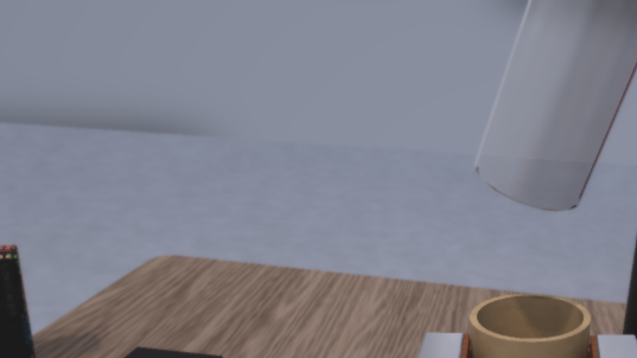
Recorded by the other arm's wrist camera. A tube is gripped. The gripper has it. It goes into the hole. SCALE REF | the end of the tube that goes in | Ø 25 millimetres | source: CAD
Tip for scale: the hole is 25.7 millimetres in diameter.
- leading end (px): [526, 185]
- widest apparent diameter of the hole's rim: 107 px
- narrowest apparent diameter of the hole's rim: 43 px
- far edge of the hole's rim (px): [530, 295]
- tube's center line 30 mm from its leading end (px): [576, 54]
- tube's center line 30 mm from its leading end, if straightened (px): [527, 42]
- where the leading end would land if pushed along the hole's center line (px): [525, 312]
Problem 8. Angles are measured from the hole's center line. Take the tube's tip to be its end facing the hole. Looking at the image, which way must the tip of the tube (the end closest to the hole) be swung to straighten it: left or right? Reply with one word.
right
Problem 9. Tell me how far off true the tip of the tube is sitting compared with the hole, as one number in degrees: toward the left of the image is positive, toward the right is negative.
19°
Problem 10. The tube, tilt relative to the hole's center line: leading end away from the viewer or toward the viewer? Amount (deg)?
away, 9°
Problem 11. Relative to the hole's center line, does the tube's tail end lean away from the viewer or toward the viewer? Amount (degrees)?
toward, 9°
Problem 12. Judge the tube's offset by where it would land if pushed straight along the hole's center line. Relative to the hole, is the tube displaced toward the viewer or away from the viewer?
Away from the viewer
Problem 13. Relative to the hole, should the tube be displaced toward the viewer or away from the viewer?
Toward the viewer
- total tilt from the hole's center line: 21°
